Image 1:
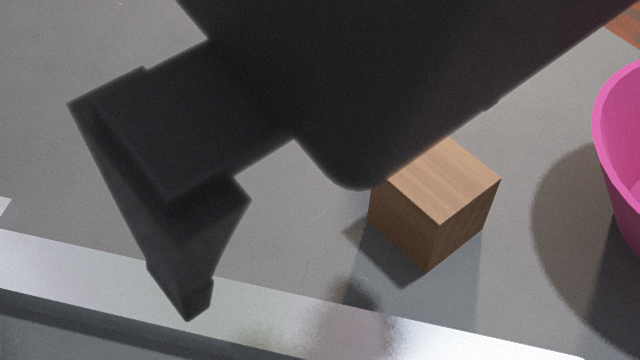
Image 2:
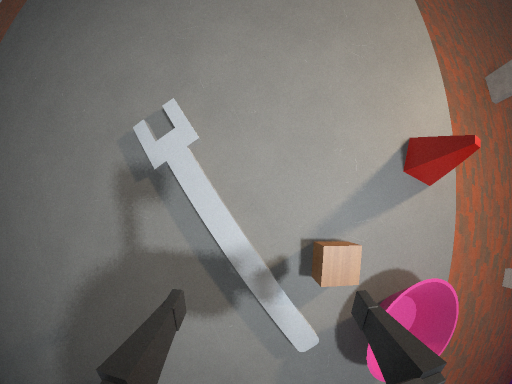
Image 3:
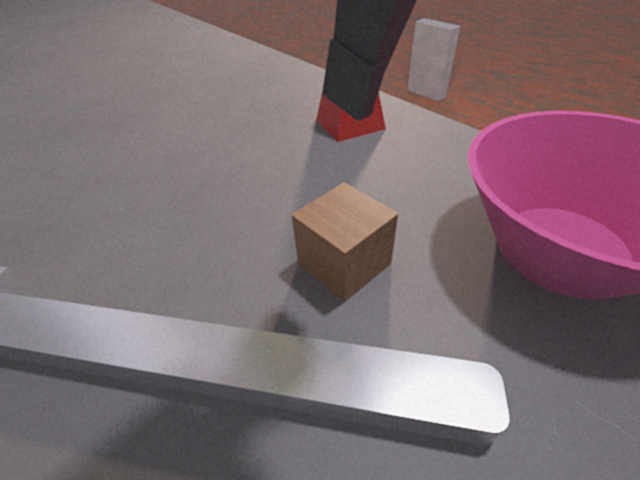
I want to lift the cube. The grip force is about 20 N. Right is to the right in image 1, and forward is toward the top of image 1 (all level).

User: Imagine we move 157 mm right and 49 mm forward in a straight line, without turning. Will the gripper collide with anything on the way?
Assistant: No.
